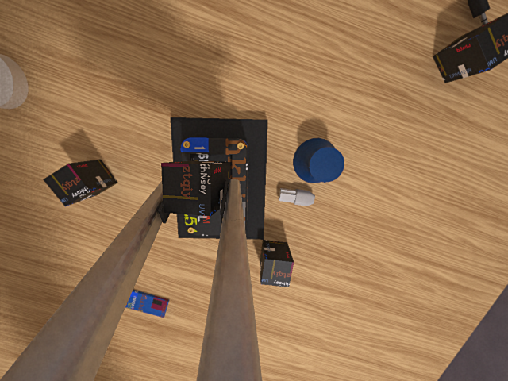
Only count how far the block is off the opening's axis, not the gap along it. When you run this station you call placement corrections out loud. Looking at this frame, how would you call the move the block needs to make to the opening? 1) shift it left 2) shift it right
1

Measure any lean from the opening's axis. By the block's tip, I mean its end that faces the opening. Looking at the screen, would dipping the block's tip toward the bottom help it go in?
No

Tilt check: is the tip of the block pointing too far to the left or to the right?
right

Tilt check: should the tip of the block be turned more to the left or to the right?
left

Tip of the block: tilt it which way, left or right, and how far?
9.5° to the left
